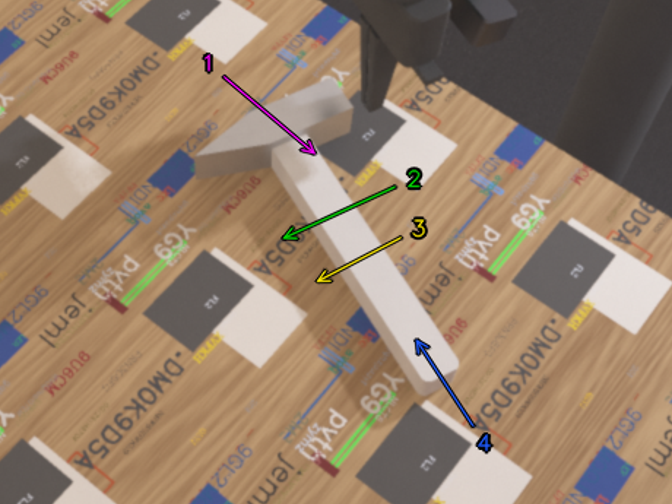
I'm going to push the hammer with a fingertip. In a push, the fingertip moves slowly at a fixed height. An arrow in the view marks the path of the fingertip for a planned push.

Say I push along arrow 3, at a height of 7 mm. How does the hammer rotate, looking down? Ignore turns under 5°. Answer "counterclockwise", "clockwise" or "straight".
clockwise

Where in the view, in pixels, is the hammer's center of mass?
(291, 142)

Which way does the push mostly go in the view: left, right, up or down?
left

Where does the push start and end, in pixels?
From (400, 237) to (317, 281)
